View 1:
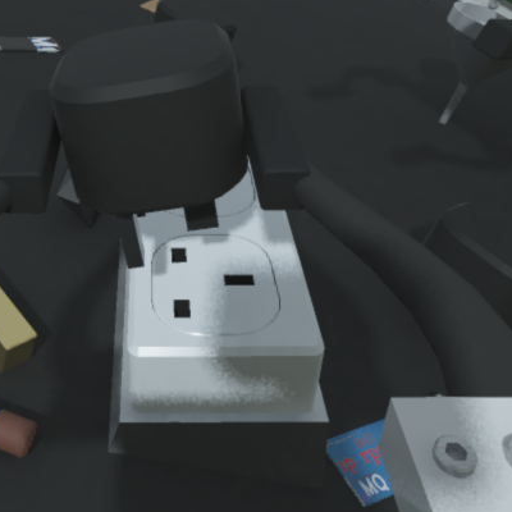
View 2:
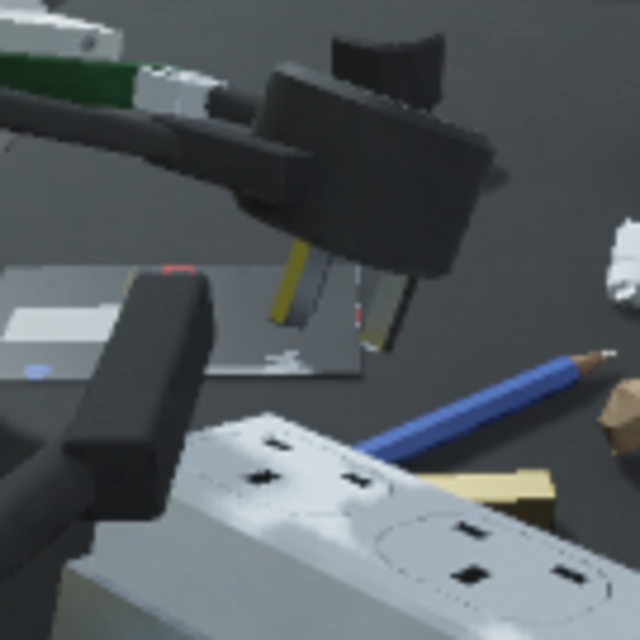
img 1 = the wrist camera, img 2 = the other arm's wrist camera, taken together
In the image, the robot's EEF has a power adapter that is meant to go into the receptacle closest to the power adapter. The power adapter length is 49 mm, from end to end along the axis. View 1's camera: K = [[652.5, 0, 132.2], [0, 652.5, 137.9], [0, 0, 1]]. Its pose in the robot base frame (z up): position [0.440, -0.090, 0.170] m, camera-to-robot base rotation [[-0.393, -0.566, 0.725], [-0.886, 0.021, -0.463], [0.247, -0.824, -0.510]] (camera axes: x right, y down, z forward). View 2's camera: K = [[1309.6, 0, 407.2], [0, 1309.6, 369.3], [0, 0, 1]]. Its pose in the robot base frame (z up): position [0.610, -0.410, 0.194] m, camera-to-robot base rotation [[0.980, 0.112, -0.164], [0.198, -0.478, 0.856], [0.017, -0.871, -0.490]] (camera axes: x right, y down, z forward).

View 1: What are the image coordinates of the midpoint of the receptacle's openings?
[213, 280]
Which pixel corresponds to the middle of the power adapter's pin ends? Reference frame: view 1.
[174, 230]
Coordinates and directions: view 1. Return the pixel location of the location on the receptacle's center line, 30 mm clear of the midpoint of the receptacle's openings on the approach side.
[216, 196]
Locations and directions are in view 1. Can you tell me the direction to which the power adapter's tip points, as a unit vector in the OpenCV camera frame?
[0.19, 0.89, 0.42]
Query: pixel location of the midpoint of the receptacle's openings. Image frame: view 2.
[287, 470]
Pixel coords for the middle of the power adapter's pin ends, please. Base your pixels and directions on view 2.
[308, 326]
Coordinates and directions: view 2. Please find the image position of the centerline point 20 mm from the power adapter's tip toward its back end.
[340, 236]
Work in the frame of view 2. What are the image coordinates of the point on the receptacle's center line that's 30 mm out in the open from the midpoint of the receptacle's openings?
[311, 329]
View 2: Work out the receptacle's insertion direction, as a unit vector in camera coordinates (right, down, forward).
[-0.18, 0.94, 0.28]
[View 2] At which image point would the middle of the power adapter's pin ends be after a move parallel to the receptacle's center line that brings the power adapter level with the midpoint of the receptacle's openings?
[288, 444]
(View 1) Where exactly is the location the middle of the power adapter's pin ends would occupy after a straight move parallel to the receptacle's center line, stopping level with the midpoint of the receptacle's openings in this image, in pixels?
[174, 304]
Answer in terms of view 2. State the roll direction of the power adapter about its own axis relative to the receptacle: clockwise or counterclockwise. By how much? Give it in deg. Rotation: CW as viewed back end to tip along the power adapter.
0 degrees
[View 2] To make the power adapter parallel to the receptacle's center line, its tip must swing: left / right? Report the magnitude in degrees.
Right, 10 degrees
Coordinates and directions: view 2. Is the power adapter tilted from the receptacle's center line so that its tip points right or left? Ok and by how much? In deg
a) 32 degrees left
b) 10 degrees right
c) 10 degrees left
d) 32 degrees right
c
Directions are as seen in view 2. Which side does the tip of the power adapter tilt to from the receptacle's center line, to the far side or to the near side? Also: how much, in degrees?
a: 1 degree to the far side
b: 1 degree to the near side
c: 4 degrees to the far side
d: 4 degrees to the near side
d
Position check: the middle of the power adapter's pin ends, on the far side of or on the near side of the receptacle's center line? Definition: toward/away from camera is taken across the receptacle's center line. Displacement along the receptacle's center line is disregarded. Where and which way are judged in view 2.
Far side
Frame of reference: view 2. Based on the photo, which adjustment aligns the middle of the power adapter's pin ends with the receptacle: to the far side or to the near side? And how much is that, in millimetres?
Near side, 15 mm
